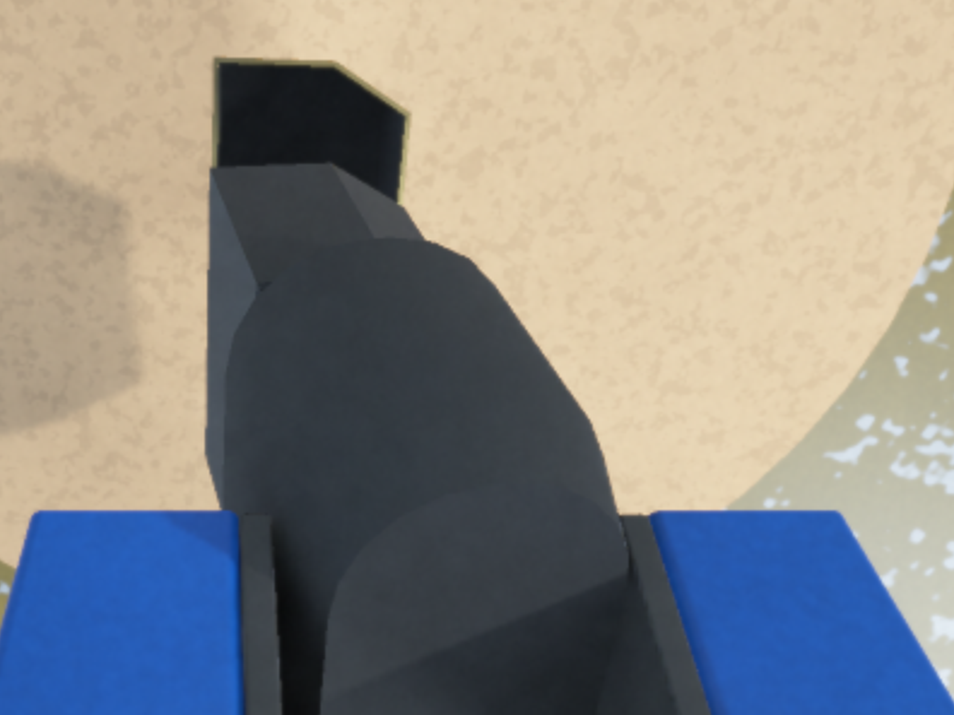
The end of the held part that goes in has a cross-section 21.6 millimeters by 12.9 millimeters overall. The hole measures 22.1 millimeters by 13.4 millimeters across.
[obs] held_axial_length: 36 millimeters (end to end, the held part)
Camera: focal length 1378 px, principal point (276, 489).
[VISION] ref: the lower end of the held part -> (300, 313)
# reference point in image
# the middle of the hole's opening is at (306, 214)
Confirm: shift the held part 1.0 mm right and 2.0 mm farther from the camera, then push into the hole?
Not yet. That move goes the wrong way. Swing the held part's rear end 10 deg left and 4 deg closer to the camera, pivoting on its tip. Shift the held part 1.0 mm right and 2.0 mm closer to the camera. Then guide it straight in.

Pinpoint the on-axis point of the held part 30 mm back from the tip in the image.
(428, 599)

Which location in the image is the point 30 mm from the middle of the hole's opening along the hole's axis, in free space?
(326, 421)

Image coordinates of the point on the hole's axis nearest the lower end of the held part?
(313, 285)

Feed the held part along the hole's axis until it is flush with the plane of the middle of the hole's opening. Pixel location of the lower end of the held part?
(295, 241)
